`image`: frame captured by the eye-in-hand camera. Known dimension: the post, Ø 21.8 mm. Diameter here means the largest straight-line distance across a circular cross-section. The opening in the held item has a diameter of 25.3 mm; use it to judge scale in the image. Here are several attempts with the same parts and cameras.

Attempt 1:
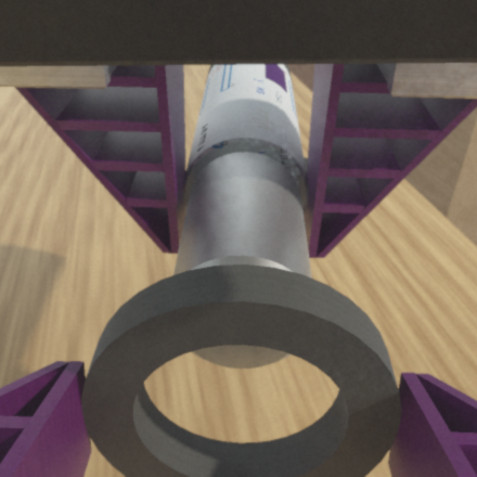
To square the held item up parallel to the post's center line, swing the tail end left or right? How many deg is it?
0°
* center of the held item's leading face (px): [241, 380]
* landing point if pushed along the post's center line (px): [243, 324]
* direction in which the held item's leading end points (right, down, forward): [0.03, -0.53, 0.85]

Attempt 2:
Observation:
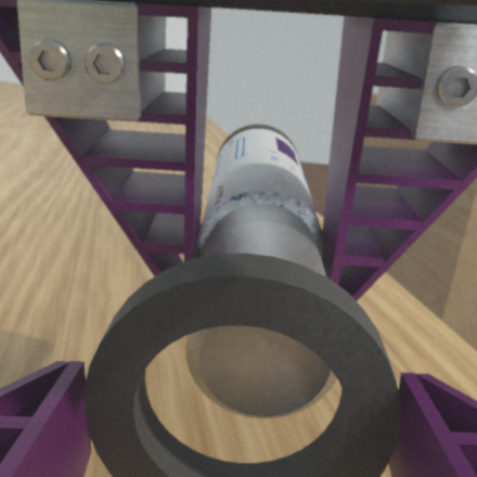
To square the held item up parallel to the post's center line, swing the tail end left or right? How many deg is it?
2° right
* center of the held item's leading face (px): [242, 385]
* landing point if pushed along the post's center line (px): [242, 368]
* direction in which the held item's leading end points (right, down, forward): [0.06, -0.34, 0.94]

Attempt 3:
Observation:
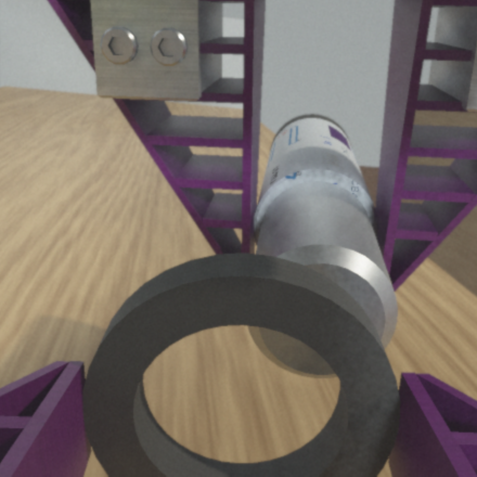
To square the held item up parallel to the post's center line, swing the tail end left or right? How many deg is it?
5° left
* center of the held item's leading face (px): [241, 385]
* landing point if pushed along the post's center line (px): [248, 342]
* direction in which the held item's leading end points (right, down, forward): [0.03, -0.34, 0.94]

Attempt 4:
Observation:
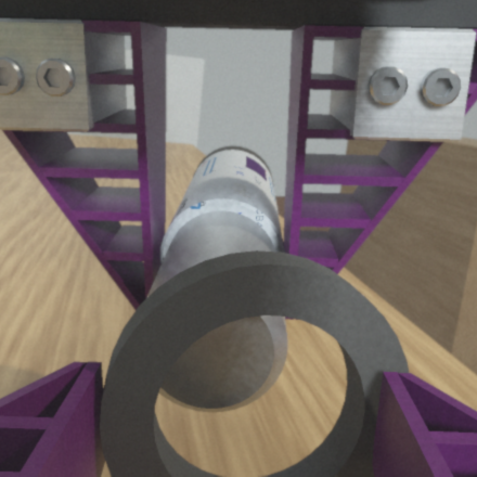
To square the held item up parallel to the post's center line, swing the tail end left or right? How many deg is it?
9° left
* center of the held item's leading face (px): [252, 390]
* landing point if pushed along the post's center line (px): [252, 367]
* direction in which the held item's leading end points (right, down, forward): [-0.15, -0.19, 0.97]

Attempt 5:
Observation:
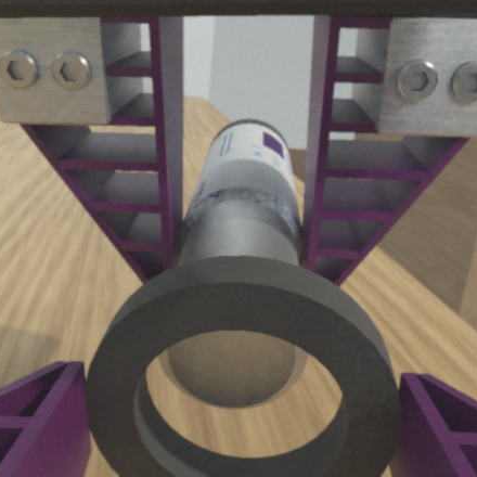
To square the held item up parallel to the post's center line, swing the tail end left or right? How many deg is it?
2° right
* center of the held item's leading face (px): [243, 383]
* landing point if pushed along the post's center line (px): [244, 356]
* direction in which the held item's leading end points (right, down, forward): [0.09, -0.39, 0.92]
